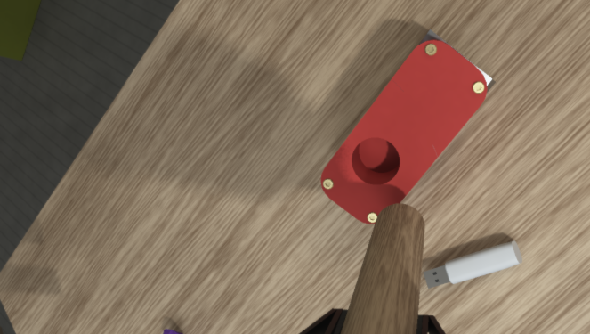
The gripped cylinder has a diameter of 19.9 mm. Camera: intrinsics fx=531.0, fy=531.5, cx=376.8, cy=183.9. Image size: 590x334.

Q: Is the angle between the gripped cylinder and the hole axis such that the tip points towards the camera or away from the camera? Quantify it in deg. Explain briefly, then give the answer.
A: Tip at (400, 225)
50 mm back along its center line: (388, 288)
If it were straight, that would be at (388, 281)
The difference has a component of 6.4 px away from the camera
At about 2.91 px/mm, that's 6.4 / 2.91 = 2.2 mm
Its rear end leans asin(2.2 / 50) = 3° that way, so its tip points towards the camera
=> towards, 3°

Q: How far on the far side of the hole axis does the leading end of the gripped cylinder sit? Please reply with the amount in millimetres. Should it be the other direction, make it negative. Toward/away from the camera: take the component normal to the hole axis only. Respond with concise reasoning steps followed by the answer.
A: Tip at (400, 225), hole at (375, 161)
Gap along the axis ≈ 20.9 mm
Pushed straight in, it lands at (403, 209)
Its miss has a component of 36.1 px away from the camera
Scale that way ≈ 2.21 px/mm
Offset = 36.1 / 2.21 = 16.3 mm
=> 16.3

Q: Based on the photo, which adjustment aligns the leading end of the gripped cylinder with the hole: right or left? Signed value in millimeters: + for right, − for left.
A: -18.3
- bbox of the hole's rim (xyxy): [351, 137, 399, 184]
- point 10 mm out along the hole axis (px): (372, 167)
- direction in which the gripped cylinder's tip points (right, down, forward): [0.12, -0.31, 0.94]
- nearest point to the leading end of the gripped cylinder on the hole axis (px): (369, 173)
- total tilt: 3°
